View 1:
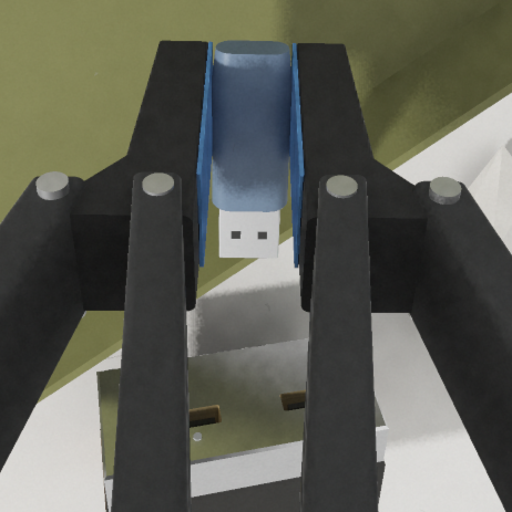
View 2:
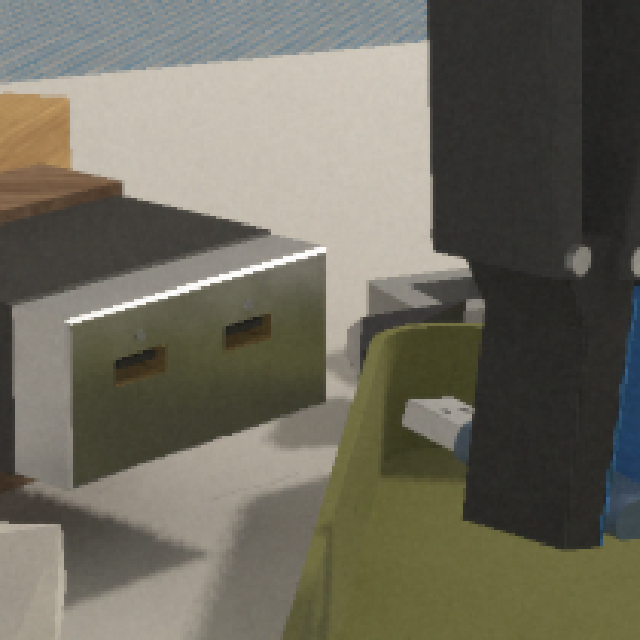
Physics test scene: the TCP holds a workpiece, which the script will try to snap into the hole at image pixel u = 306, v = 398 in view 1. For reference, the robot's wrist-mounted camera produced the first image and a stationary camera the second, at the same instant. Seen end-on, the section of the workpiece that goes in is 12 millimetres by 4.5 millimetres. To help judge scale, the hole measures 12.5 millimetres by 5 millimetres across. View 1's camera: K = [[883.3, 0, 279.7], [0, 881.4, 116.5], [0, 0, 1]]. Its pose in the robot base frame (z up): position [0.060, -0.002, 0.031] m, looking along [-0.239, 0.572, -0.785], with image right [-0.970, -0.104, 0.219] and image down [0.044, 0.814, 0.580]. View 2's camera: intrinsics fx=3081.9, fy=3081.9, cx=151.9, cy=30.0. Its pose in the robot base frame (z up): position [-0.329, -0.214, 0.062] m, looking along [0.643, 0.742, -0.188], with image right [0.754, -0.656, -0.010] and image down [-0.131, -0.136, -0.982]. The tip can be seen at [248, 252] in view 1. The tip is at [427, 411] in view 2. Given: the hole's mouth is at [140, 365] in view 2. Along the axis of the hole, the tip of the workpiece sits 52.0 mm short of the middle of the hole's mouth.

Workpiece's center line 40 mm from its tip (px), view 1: [252, 73]
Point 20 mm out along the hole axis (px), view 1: [311, 344]
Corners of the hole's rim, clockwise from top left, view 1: [279, 394], [329, 385], [334, 402], [284, 411]
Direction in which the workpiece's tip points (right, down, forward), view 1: [-0.03, 0.89, 0.45]
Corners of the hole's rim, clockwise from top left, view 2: [114, 359], [165, 344], [165, 371], [114, 387]
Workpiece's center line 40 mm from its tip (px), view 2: [615, 506]
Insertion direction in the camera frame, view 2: [-0.71, -0.13, 0.69]
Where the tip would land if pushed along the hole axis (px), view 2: [199, 349]
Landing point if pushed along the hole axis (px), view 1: [246, 407]

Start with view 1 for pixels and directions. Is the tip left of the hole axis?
Yes

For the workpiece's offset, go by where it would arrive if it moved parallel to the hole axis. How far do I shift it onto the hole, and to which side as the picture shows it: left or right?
14 mm to the right

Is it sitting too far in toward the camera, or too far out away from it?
Too far in toward the camera

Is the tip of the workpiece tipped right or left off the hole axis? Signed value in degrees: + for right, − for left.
+0.3

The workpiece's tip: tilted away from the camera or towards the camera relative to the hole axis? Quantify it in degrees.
Towards, 9.6°

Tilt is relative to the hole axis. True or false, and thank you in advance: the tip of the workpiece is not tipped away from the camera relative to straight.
True

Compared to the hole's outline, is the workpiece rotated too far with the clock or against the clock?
with

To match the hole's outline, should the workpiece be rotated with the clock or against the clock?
against

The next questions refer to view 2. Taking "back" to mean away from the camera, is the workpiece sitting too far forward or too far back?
too far back

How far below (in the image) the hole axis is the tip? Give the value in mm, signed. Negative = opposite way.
-6

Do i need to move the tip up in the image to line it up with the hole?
No
